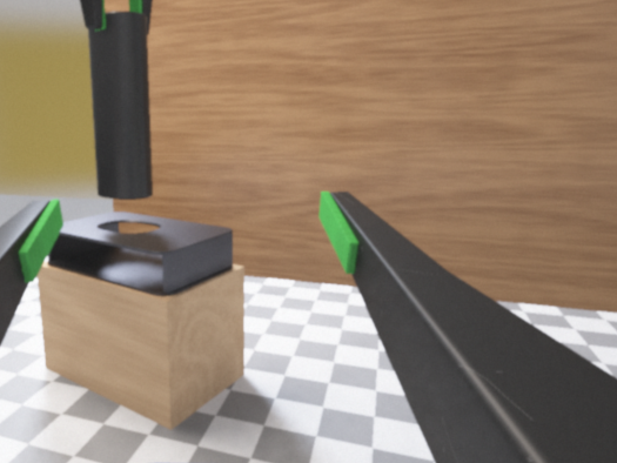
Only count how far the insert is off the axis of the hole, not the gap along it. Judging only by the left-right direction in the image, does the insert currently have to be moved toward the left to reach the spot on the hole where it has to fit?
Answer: No
